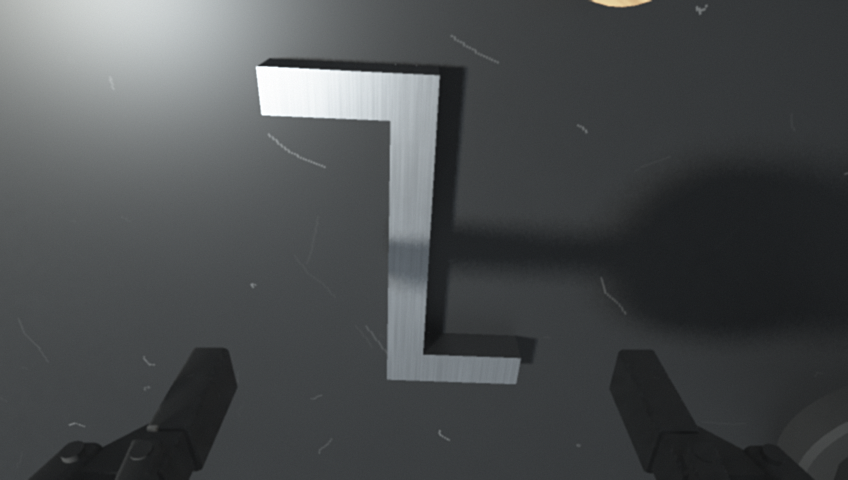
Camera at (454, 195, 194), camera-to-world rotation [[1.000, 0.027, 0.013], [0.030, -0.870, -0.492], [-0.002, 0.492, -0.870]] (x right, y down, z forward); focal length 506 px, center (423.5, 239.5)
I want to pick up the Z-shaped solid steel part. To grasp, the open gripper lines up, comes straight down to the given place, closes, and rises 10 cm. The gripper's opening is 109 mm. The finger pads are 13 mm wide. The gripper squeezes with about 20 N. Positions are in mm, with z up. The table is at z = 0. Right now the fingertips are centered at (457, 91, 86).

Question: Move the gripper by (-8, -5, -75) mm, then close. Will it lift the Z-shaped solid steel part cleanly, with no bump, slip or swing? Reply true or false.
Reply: true

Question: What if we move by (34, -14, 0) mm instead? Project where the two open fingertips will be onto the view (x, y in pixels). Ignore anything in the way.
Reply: (355, 405) and (716, 407)
